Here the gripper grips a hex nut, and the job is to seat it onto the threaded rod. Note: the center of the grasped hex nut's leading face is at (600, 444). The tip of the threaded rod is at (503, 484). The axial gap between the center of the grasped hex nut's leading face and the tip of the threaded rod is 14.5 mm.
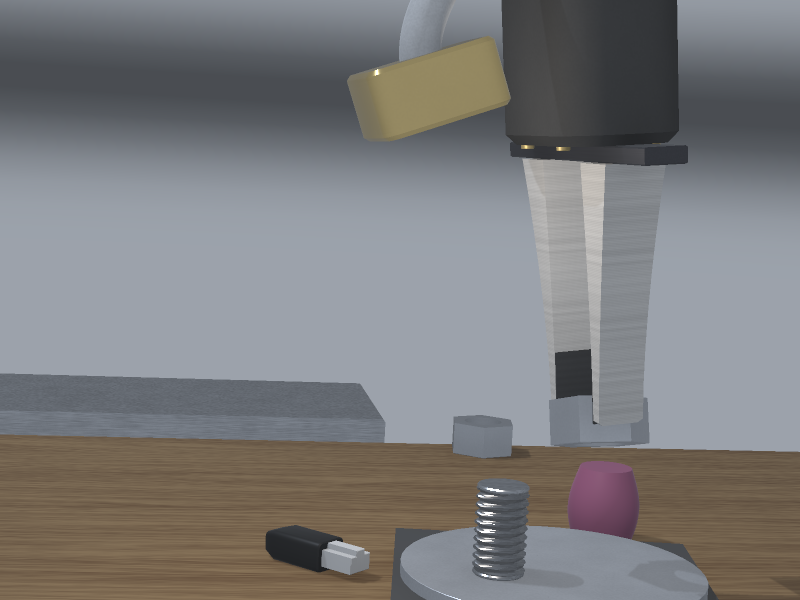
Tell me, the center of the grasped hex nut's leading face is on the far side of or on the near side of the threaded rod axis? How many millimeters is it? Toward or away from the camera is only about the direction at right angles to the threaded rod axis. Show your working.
Leading end at (600, 444), threaded rod at (503, 484)
Gap along the axis ≈ 14.5 mm
Pushed straight on, it lands at (597, 482)
Its miss has a component of 9.4 px to the far side
Scale that way ≈ 0.63 px/mm
Offset = 9.4 / 0.63 = 14.9 mm
So: far side, 14.9 mm
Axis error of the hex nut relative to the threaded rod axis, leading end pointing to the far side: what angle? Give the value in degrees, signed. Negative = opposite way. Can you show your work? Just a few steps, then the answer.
Leading end at (600, 444)
10 mm back along its center line: (599, 417)
If it were straight, that would be at (602, 418)
The difference has a component of 1.3 px to the far side
At about 0.5 px/mm, that's 1.3 / 0.5 = 2.6 mm
Its back end leans asin(2.6 / 10) = 15° that way, so its leading end points to the near side
So: -15
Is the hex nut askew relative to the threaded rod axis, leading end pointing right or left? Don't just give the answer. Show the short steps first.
Leading end at (600, 444)
10 mm back along its center line: (599, 417)
If it were straight, that would be at (602, 418)
The difference has a component of 2.8 px left
At about 2.7 px/mm, that's 2.8 / 2.7 = 1.0 mm
Its back end leans asin(1.0 / 10) = 6° that way, so its leading end points right
So: right
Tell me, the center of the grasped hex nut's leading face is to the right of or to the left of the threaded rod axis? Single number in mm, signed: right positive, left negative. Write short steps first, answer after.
Leading end at (600, 444), threaded rod at (503, 484)
Gap along the axis ≈ 14.5 mm
Pushed straight on, it lands at (597, 482)
Its miss has a component of 93.6 px right
Scale that way ≈ 2.71 px/mm
Offset = 93.6 / 2.71 = 34.5 mm
So: 34.5
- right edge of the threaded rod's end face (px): (528, 486)
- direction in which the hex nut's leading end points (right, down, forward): [0.02, 0.99, -0.16]
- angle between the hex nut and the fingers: 17 deg
